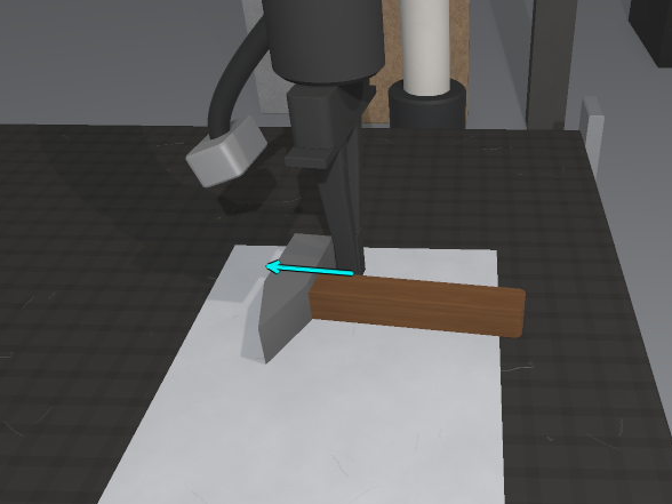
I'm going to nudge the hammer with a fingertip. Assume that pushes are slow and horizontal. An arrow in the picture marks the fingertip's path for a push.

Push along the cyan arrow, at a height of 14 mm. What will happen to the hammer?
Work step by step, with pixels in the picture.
The push goes from [351, 273] to [268, 266].
In the picture, it goes mostly left.
The center of mass is at [306, 287].
The push's line passes above the center of mass.
Pushing left, above the center of mass, turns it counterclockwise.
Answer: It slides, and turns counterclockwise by about 45° (seen from above).
